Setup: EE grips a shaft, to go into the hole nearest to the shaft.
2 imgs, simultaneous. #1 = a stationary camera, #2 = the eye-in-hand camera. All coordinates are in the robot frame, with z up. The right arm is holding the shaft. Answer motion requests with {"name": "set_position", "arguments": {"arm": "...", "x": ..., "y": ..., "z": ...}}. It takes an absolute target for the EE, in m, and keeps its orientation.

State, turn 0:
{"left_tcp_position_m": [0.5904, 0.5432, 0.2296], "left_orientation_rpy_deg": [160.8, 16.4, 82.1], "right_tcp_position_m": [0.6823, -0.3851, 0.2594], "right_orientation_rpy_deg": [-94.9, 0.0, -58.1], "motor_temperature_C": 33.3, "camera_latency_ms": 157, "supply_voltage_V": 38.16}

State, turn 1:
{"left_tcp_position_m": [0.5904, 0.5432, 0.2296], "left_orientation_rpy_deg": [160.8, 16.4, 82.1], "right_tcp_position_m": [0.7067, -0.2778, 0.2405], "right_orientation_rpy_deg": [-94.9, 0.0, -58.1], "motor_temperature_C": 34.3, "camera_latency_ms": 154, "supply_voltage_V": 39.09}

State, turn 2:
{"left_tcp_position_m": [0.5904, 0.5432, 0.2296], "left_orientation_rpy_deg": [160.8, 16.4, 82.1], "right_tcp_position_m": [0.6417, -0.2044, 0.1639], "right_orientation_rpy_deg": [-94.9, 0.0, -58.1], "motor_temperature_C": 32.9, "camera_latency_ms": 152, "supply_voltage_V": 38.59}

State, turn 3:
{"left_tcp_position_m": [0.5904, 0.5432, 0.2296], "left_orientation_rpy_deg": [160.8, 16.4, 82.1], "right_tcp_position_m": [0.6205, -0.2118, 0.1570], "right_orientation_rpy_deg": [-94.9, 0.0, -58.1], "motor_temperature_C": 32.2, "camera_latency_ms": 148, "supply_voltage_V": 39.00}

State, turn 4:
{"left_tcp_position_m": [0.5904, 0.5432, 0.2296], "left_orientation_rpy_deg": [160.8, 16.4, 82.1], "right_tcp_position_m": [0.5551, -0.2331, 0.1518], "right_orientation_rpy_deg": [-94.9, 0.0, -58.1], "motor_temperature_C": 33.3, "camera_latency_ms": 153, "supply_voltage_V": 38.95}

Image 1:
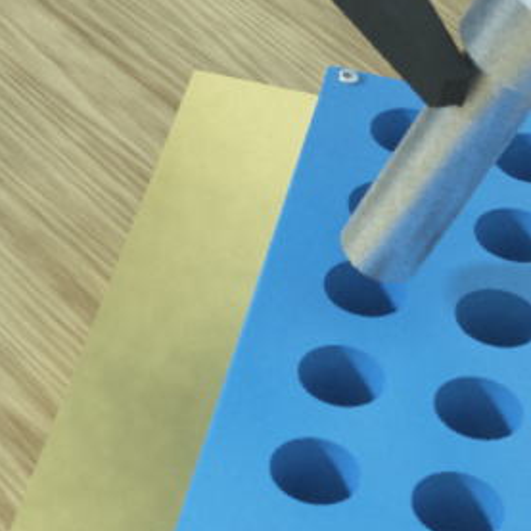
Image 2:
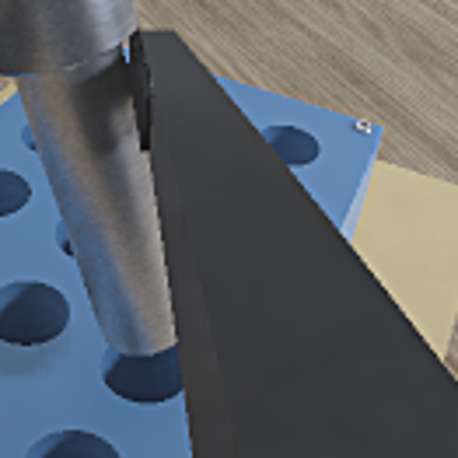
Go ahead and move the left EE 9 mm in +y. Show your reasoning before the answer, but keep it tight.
Now at [0.5904, 0.5432, 0.2296]
Move by [0.0000, 0.0090, 0.0000]
x: 0.5904 + 0.0000 = 0.5904
y: 0.5432 + 0.0090 = 0.5522
z: 0.2296 + 0.0000 = 0.2296
So: {"name": "set_position", "arguments": {"arm": "left", "x": 0.5904, "y": 0.5522, "z": 0.2296}}
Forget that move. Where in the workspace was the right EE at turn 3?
[0.6205, -0.2118, 0.1570]
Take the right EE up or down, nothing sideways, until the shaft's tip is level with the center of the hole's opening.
{"name": "set_position", "arguments": {"arm": "right", "x": 0.5551, "y": -0.2331, "z": 0.1412}}
